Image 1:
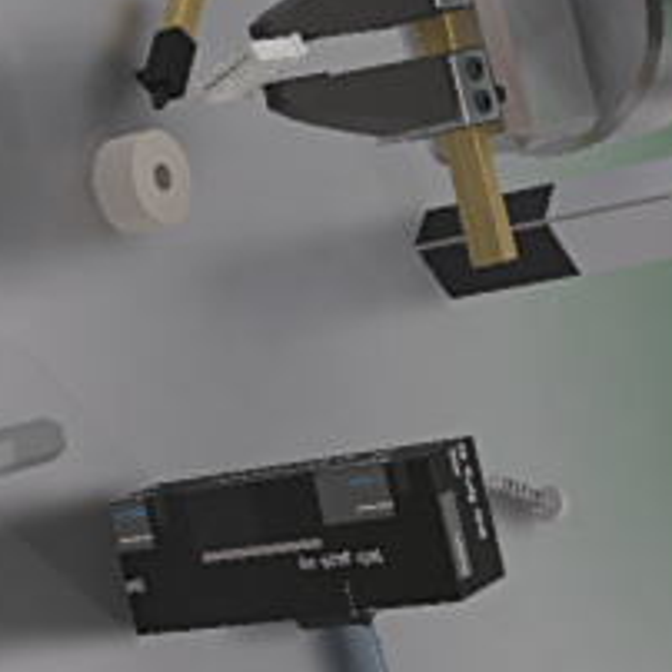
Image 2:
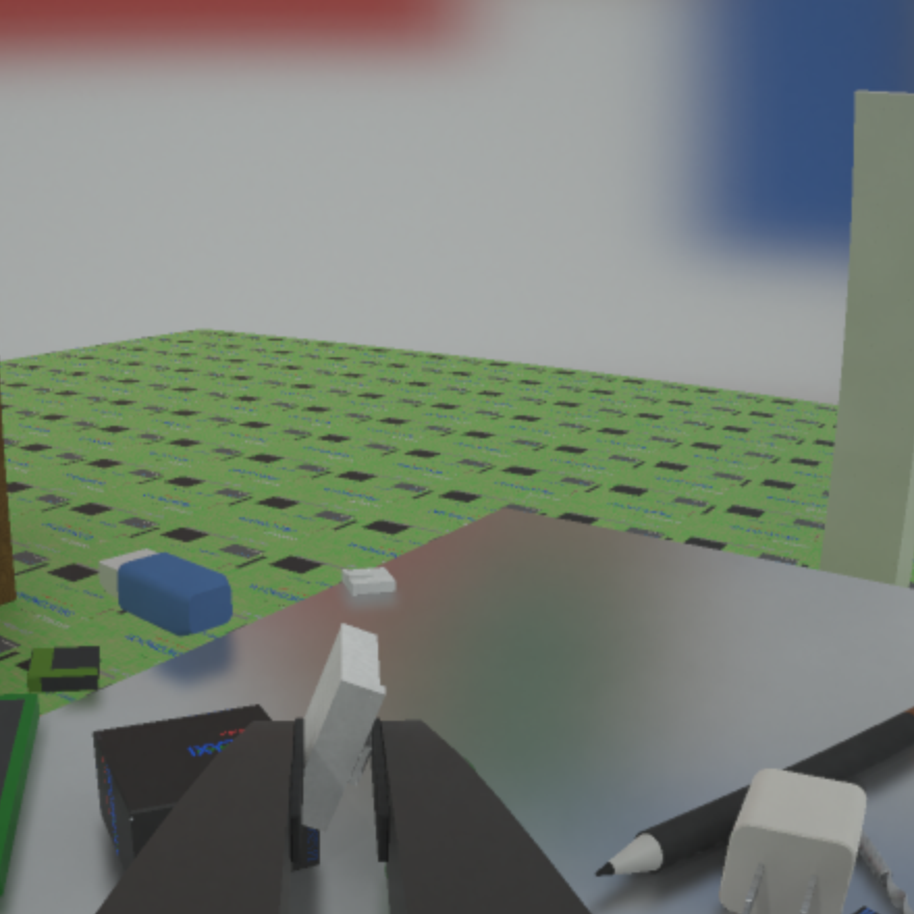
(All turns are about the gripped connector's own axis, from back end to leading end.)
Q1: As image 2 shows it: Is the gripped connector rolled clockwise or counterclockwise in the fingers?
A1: Clockwise
